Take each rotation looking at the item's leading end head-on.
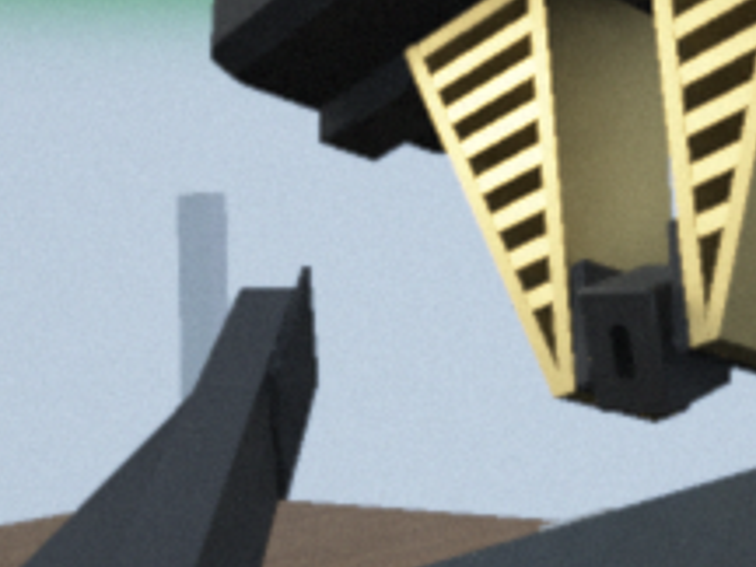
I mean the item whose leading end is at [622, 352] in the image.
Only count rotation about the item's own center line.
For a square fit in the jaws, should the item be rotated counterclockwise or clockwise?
Counterclockwise
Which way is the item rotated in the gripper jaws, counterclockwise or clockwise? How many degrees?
17° clockwise
